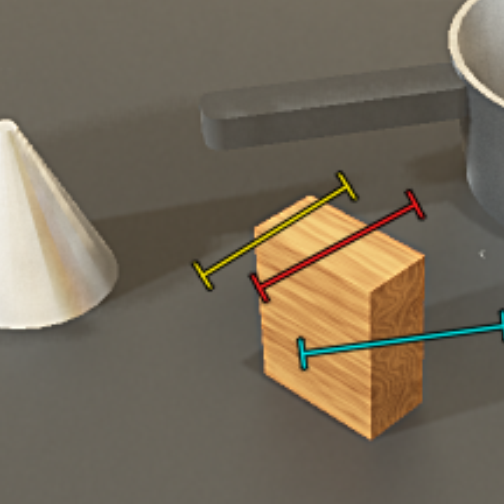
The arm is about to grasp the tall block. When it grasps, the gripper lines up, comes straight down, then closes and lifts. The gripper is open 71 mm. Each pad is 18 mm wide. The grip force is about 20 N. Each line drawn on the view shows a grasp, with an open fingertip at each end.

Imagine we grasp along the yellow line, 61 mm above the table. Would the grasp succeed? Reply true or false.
true
